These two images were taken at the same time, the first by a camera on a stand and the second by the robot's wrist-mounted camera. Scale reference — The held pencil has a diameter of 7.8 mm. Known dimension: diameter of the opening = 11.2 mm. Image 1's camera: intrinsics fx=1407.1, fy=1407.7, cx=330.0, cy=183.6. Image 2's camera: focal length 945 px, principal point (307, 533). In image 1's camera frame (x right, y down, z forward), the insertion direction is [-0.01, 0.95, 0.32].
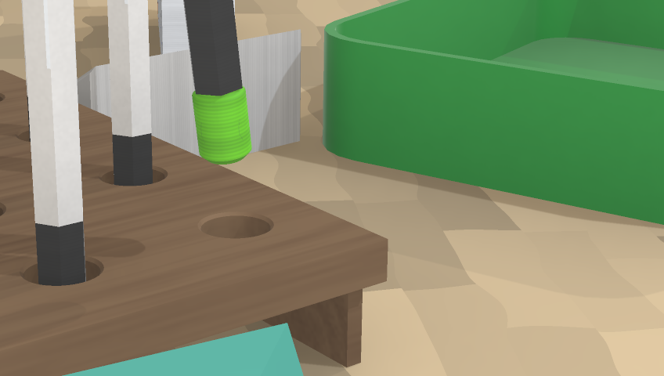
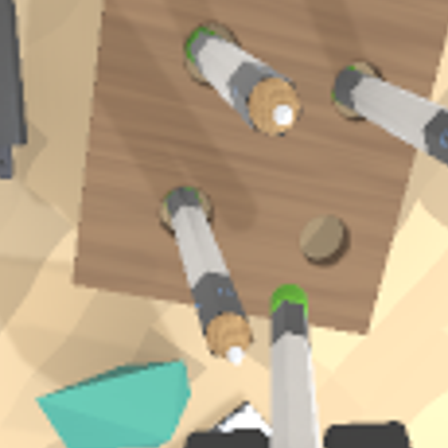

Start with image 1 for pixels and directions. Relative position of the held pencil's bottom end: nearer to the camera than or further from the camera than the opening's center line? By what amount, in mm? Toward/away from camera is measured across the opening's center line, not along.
13.5 mm nearer

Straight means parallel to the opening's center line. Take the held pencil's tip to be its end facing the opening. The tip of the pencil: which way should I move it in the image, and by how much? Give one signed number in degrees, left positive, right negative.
6°

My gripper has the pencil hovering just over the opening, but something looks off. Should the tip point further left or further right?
Further left.

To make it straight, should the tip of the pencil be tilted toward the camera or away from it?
The tip should be tilted 7° toward the camera.

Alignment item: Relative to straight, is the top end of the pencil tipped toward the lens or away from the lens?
The top end is tipped 7° toward the lens.

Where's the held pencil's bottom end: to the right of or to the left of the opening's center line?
Left

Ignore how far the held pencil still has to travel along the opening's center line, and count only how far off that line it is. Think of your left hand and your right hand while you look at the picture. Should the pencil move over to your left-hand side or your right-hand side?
It should move over to the right-hand side.
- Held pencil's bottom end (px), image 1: (226, 156)
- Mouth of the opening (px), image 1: (235, 224)
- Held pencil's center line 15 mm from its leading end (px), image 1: (215, 61)
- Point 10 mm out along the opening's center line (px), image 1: (235, 165)
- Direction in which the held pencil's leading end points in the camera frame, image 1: [0.07, 0.90, 0.44]
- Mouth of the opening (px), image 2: (325, 241)
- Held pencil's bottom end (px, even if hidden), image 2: (288, 300)
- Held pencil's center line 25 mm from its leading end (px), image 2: (290, 341)
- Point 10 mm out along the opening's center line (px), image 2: (334, 253)
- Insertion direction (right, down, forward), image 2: [-0.18, -0.51, 0.84]
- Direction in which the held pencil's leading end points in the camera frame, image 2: [-0.03, -0.52, 0.85]
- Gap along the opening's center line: 15.9 mm
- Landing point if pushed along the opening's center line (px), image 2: (277, 279)
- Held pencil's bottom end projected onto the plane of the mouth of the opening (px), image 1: (227, 256)

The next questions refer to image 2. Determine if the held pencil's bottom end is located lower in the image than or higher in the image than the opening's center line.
Lower

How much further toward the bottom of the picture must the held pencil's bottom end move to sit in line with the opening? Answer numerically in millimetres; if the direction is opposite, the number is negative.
-8.0
